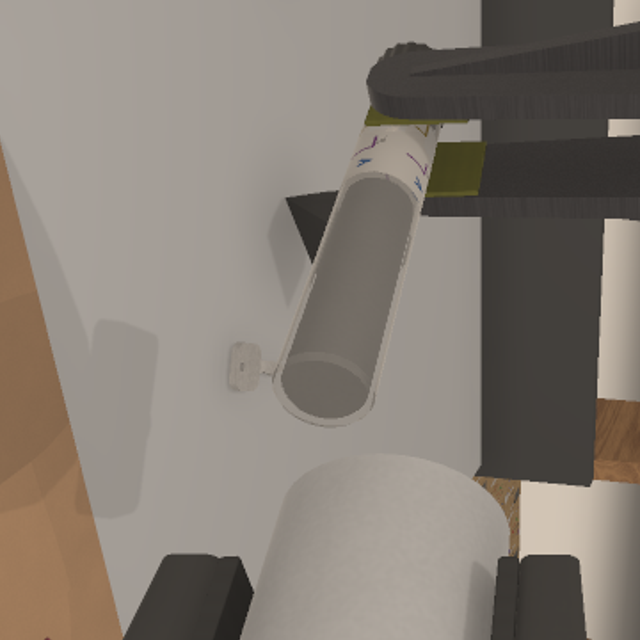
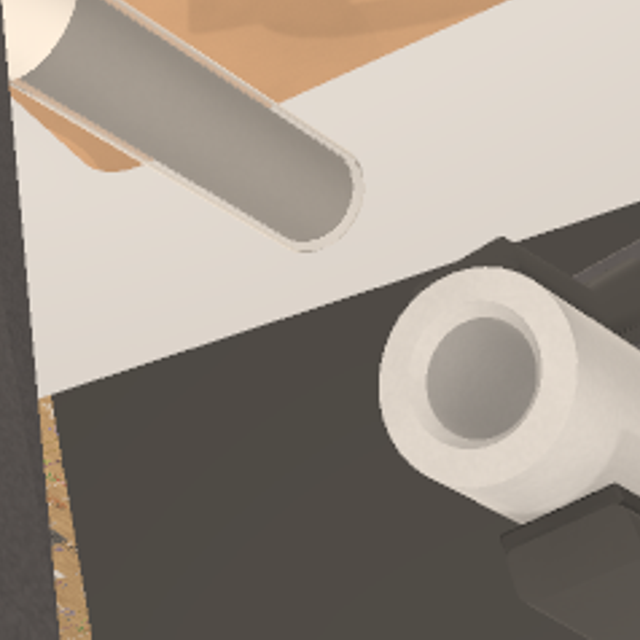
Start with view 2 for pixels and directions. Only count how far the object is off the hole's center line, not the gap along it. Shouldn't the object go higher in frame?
No

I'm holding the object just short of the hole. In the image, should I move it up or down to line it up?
down

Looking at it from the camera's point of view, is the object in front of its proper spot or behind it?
behind

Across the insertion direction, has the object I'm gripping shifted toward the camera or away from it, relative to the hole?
It has shifted away from the camera.
